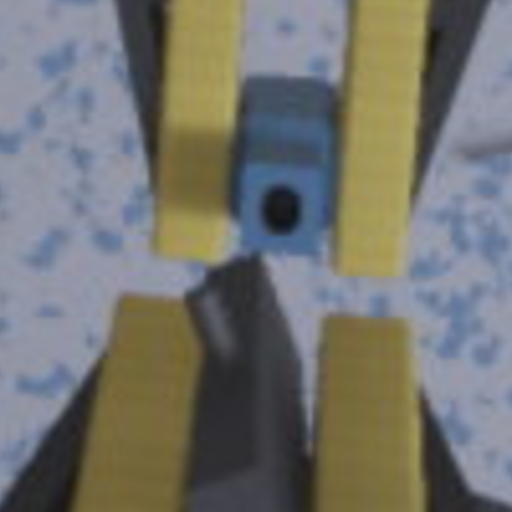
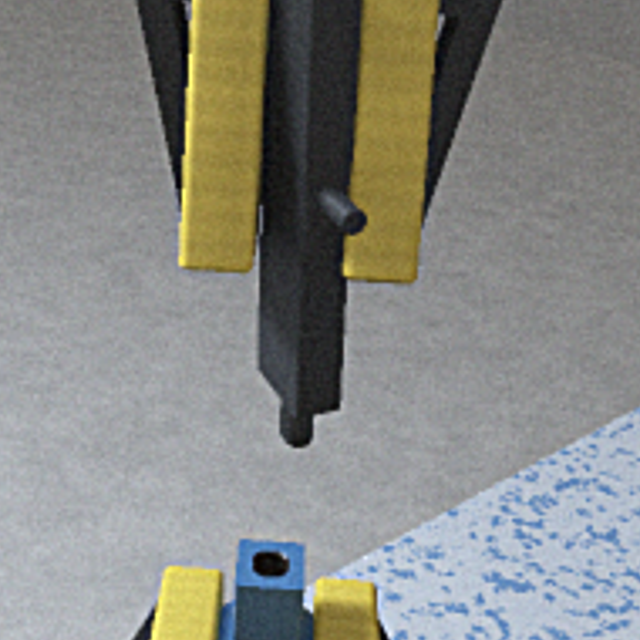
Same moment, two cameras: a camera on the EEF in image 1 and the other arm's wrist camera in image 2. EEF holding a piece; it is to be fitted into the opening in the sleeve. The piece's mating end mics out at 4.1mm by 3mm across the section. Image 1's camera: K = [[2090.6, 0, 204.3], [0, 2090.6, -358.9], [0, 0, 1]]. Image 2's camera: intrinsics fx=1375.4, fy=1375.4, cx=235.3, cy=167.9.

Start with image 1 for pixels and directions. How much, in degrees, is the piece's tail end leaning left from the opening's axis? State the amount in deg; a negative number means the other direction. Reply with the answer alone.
-1
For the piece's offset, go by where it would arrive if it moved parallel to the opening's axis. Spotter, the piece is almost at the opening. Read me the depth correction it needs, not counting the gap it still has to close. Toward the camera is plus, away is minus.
+2.2 mm
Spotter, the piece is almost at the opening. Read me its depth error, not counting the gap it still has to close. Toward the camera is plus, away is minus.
-2.2 mm
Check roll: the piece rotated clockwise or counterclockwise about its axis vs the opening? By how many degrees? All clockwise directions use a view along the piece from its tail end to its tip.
Unclear from this view: somewhere between 17° counterclockwise and 46° counterclockwise. A closer look or another angle would help.
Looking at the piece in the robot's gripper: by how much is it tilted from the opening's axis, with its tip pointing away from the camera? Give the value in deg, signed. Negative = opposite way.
5
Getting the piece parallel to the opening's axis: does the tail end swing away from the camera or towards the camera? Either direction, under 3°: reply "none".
away
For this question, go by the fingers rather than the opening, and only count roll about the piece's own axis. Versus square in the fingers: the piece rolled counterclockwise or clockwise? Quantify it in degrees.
Can't tell exactly from this view: probably between 14° counterclockwise and 43° counterclockwise. A closer look or another angle would help.
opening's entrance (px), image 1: (281, 210)
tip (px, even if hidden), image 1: (254, 294)
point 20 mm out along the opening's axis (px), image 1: (275, 301)
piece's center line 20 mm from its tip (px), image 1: (253, 381)
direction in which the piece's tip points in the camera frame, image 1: [0.03, -0.01, 1.00]
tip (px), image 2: (295, 437)
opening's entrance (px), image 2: (270, 563)
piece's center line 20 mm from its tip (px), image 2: (302, 266)
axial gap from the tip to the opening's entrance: 14.1 mm
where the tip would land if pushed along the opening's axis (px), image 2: (288, 553)
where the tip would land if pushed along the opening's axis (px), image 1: (260, 231)
